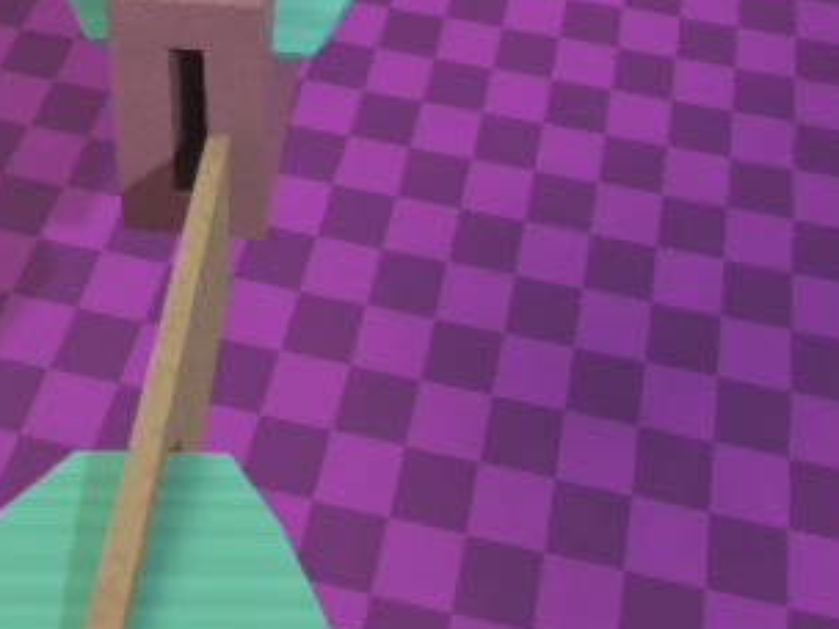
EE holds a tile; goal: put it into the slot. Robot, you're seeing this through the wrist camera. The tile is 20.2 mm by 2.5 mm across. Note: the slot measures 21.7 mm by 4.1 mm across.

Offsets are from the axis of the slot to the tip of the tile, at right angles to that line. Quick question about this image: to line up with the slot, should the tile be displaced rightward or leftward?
It should be displaced leftward.
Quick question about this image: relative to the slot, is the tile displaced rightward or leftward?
It's displaced rightward.
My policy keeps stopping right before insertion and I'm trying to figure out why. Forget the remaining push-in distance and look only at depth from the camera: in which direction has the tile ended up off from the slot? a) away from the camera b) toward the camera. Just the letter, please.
a
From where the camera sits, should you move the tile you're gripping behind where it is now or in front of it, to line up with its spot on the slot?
In front
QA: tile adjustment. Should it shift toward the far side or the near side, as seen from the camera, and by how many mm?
Near side, 9.9 mm
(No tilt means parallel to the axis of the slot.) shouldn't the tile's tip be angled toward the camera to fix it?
yes
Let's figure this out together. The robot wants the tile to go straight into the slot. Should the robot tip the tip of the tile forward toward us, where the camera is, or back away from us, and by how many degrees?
Forward toward us, 17 degrees.
